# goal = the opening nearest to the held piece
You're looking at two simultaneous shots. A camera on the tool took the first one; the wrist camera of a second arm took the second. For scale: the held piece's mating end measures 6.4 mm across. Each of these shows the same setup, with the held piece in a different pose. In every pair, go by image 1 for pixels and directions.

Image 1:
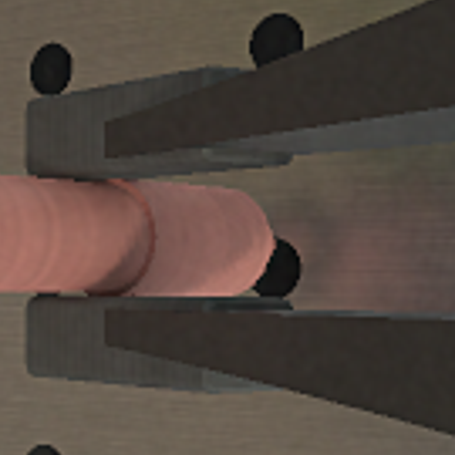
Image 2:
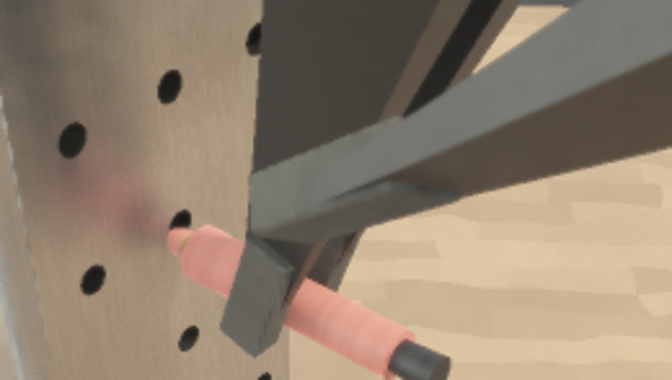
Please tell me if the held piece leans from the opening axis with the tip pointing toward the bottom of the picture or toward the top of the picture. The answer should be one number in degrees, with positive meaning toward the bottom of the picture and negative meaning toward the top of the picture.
-1

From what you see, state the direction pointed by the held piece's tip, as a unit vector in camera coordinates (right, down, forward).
[0.63, 0.00, 0.77]

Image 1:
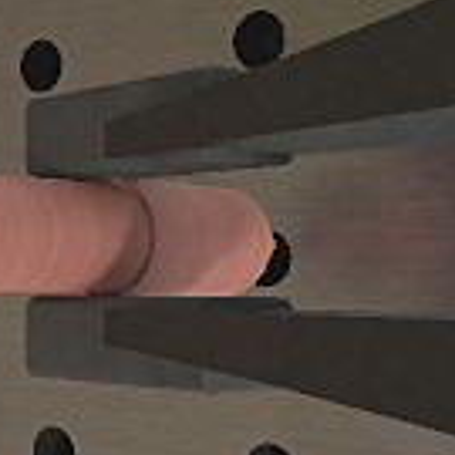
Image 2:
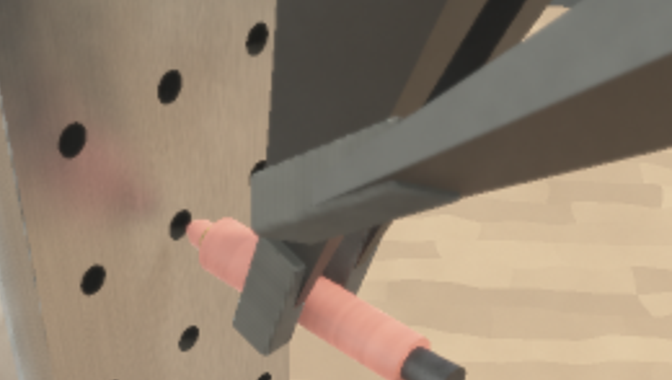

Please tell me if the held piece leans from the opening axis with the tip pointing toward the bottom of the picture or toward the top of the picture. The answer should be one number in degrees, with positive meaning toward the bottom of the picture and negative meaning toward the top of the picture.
3

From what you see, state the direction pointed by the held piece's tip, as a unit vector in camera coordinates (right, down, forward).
[0.63, 0.00, 0.77]
